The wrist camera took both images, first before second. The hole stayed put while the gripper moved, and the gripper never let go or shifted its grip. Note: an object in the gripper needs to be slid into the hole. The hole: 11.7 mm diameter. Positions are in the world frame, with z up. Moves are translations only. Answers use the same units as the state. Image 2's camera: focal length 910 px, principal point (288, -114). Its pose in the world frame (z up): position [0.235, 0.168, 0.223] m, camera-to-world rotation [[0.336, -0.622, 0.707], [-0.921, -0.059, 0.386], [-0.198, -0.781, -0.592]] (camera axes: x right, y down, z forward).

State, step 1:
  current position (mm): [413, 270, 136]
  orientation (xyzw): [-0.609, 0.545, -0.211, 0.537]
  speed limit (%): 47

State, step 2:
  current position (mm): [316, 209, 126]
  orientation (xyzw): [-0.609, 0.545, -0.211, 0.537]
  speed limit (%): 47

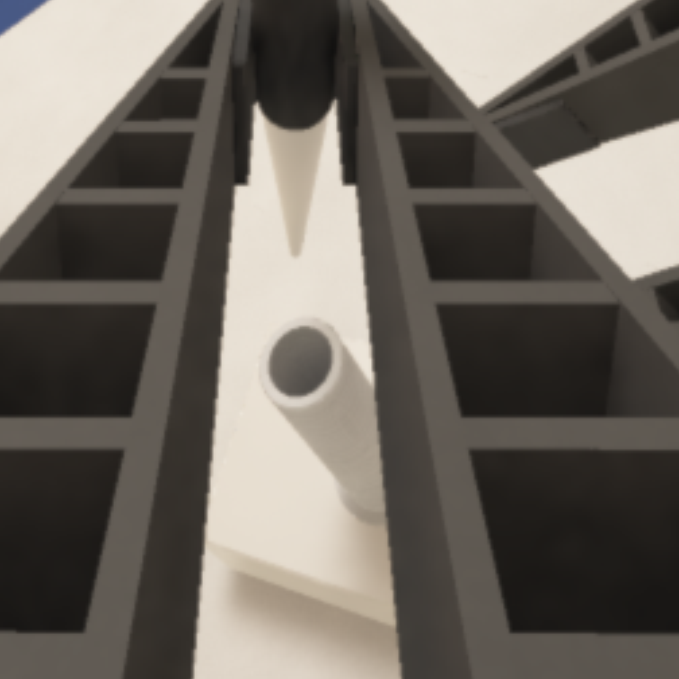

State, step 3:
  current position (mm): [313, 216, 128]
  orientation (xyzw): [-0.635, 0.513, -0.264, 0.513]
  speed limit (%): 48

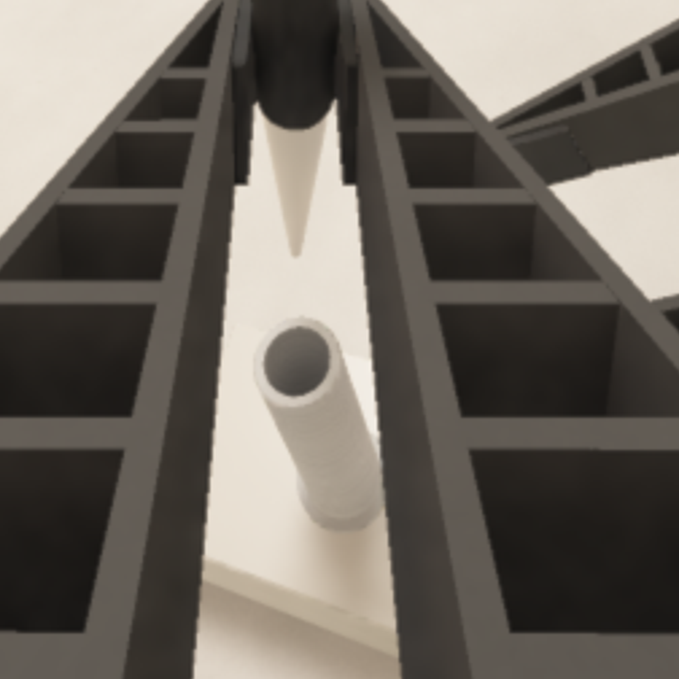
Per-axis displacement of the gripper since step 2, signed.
[-3, 7, 2]

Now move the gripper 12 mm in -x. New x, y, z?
[301, 216, 128]
